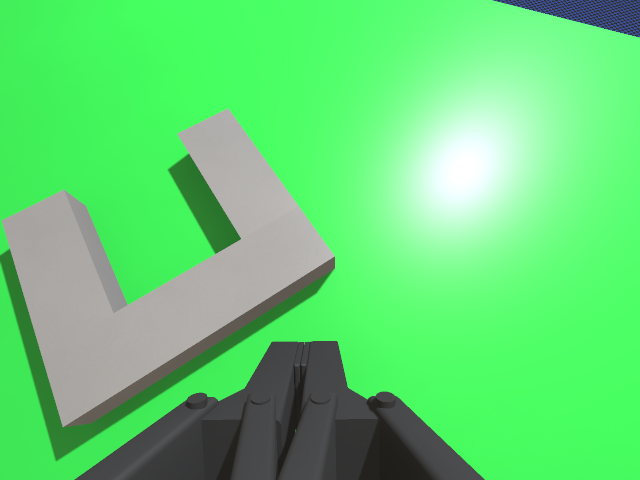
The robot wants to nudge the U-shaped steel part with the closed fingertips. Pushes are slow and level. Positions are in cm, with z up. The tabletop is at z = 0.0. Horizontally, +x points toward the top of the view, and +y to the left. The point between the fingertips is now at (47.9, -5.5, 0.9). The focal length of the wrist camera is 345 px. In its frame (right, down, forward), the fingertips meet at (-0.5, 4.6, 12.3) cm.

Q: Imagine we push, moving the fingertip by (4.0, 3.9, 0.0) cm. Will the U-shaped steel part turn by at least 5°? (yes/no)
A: yes
